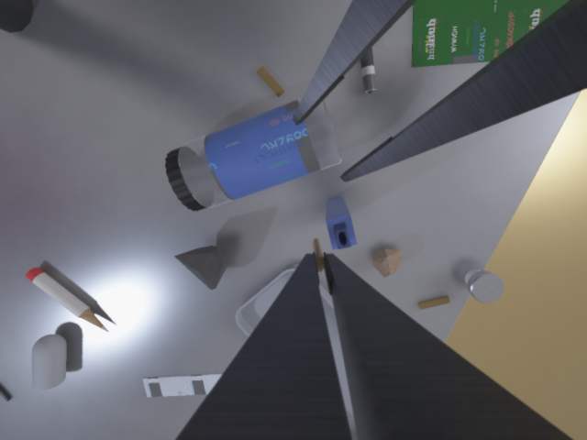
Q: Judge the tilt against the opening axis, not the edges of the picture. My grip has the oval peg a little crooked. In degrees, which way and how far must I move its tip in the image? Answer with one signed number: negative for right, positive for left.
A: -6°
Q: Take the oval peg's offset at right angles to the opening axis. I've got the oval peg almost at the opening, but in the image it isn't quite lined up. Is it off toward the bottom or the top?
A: bottom
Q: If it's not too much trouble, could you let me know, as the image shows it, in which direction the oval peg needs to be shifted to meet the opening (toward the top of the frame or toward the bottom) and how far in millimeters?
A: Toward the top of the frame, 2.8 mm
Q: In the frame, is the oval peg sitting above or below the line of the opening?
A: Below
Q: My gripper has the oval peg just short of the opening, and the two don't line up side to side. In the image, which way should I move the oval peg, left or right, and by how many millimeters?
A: Right, 15.1 mm
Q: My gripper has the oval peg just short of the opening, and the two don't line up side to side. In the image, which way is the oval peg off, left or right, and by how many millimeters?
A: Left, 15.1 mm
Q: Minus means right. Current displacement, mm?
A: 15.1 mm
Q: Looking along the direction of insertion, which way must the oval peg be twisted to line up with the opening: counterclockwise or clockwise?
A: counterclockwise
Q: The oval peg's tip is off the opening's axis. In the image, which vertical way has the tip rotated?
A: Up
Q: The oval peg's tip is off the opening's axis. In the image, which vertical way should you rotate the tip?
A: Down
